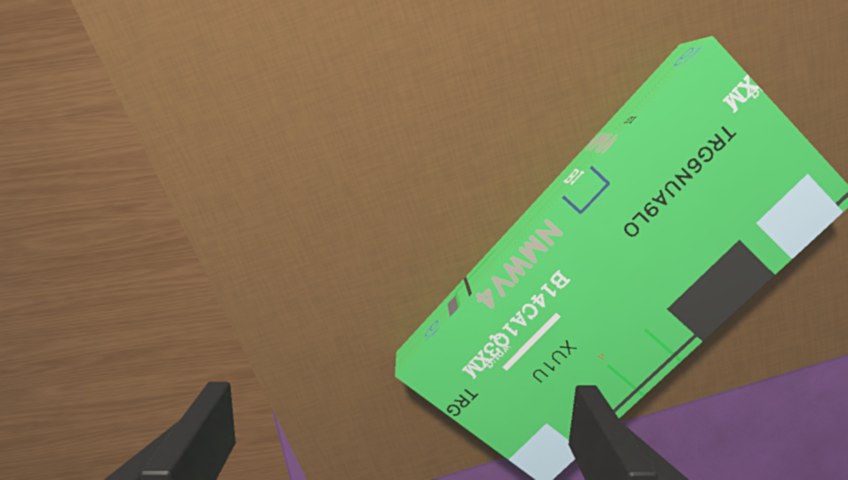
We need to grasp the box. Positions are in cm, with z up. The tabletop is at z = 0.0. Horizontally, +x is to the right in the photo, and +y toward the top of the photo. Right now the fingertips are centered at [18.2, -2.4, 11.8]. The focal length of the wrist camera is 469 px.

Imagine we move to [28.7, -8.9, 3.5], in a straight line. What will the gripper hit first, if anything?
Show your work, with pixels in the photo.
Path of the gripper's tip: [404, 414] to [613, 421]
Height above the table: 11.8 cm to 3.5 cm
Nothing is in the way.
Answer: Nothing
